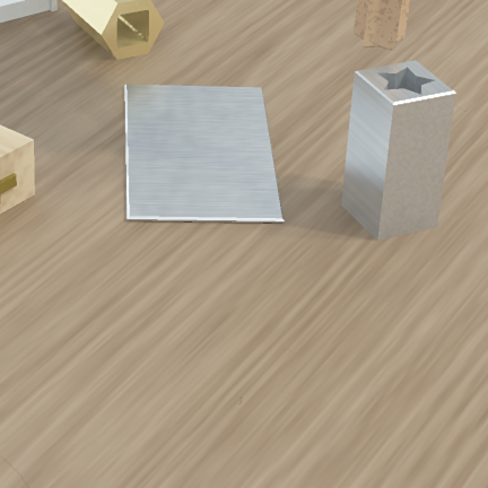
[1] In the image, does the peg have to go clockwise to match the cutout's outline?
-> Yes.
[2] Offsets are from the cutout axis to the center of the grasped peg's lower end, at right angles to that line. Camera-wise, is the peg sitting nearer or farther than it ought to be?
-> farther
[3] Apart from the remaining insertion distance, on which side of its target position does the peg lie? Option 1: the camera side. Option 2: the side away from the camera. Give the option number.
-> 2
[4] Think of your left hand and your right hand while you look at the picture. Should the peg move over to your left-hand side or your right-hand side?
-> It should move over to the right-hand side.
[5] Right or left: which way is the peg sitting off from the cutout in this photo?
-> left
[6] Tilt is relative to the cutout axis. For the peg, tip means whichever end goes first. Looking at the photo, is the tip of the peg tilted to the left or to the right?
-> To the left.
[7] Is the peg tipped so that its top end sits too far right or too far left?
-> right
